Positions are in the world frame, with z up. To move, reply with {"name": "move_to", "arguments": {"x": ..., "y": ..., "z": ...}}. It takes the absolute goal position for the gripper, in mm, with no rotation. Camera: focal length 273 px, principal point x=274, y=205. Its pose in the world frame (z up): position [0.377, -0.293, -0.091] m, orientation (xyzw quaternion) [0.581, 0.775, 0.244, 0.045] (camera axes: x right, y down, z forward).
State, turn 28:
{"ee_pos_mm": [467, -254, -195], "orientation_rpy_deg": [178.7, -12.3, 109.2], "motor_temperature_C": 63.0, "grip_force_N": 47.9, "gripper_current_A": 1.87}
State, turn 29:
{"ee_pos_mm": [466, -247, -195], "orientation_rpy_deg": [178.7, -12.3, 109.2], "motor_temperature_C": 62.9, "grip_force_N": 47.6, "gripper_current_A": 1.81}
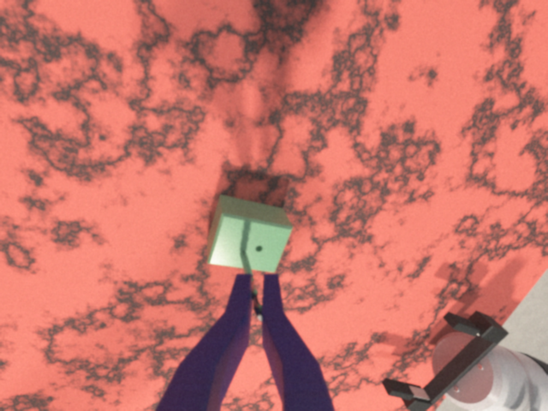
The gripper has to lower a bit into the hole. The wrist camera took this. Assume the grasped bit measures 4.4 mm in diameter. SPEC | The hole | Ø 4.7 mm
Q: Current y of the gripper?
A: -247 mm

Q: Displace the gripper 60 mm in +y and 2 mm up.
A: {"name": "move_to", "arguments": {"x": 466, "y": -187, "z": -193}}

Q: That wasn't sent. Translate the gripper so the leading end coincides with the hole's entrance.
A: {"name": "move_to", "arguments": {"x": 462, "y": -237, "z": -196}}

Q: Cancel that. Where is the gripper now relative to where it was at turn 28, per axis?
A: [-1, 7, 0]
